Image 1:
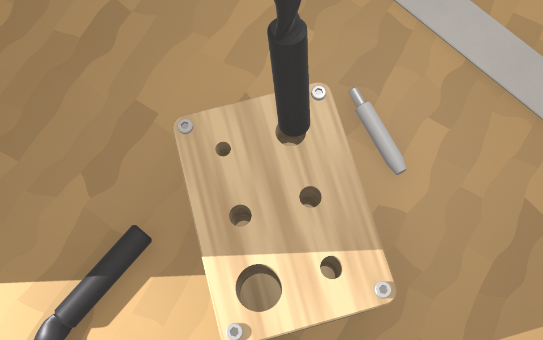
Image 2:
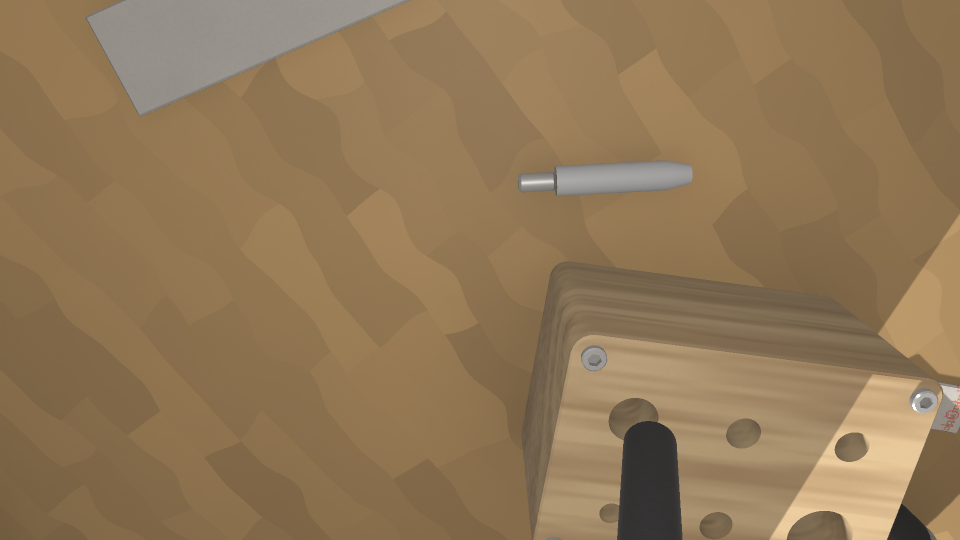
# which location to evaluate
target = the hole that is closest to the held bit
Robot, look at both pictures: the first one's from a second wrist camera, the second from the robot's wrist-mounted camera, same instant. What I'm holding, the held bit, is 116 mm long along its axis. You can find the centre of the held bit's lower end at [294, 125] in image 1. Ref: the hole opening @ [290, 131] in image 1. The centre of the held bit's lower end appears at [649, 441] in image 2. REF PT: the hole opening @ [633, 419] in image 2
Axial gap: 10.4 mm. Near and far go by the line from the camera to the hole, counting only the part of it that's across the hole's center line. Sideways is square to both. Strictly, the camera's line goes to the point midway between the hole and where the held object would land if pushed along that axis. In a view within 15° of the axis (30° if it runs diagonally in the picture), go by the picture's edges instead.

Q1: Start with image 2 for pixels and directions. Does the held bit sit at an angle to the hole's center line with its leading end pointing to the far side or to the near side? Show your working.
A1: Leading end at [649, 441]
30 mm back along its center line: [649, 522]
If it were straight, that would be at [683, 526]
The difference has a component of 11.7 px to the near side
At about 4.21 px/mm, that's 11.7 / 4.21 = 2.8 mm
Its tail end leans asin(2.8 / 30) = 5° that way, so its leading end points to the far side
Answer: Far side
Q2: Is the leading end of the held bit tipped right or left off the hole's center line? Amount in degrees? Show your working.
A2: Leading end at [649, 441]
30 mm back along its center line: [649, 522]
If it were straight, that would be at [683, 526]
The difference has a component of 30.3 px left
At about 5.15 px/mm, that's 30.3 / 5.15 = 5.9 mm
Its tail end leans asin(5.9 / 30) = 11° that way, so its leading end points right
Answer: Right, 11°
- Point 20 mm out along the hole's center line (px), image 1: [292, 111]
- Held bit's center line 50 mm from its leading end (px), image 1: [287, 32]
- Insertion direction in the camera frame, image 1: [0.00, 0.30, 0.95]
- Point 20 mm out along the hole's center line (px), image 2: [651, 467]
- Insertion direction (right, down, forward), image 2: [0.00, -0.33, 0.94]
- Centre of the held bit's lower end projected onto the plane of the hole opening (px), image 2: [640, 418]
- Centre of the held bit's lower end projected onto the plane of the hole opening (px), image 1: [293, 134]
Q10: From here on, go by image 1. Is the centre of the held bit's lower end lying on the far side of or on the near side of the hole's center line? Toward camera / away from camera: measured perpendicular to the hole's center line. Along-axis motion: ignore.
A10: Near side
